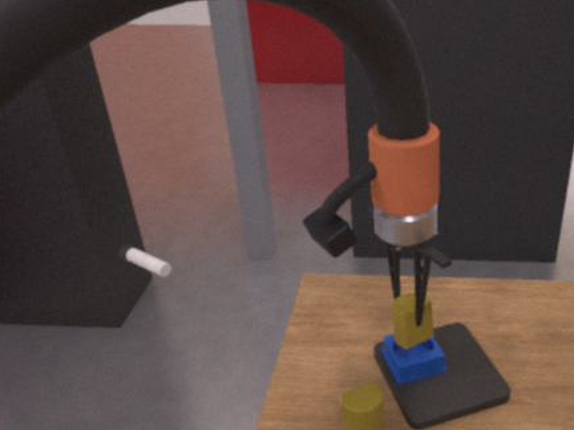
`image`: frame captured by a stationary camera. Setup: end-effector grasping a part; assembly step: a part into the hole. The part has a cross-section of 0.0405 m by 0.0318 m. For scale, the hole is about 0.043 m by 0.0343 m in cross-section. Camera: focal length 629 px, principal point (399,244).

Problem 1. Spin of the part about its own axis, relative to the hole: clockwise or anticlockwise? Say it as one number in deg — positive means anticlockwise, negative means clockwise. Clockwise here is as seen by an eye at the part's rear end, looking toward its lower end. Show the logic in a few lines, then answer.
Across its lower end, its midline runs from (399,345) to (428,331)
Matched to the hole, that would run from (397,343) to (431,333)
So it's rolled about 14° anticlockwise
So: 14
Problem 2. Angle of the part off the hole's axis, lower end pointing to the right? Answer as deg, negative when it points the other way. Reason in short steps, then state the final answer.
Lower end at (414,338)
30 mm back along its center line: (412,314)
If it were straight, that would be at (414,316)
The difference has a component of 2.2 px to the left
At about 0.99 px/mm, that's 2.2 / 0.99 = 2.2 mm
Its rear end leans asin(2.2 / 30) = 4° that way, so its lower end points to the right
So: 4
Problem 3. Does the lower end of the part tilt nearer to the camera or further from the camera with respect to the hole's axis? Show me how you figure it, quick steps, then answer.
If it were straight, the part would be seen about 48° from end-on
It's seen about 55° from end-on
Its rear end leans 55 - 48 = 7° further from the camera, so its lower end points nearer to the camera
So: Nearer
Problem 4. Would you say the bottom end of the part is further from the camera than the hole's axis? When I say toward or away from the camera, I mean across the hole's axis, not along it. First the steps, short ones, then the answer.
Lower end at (414,338), hole at (413,345)
Gap along the axis ≈ 17.5 mm
Pushed straight in, it lands at (414,351)
Its miss has a component of 5.3 px nearer to the camera
Scale that way ≈ 0.65 px/mm
Offset = 5.3 / 0.65 = 8.2 mm
So: No
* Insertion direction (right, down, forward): [0.00, 0.84, 0.55]
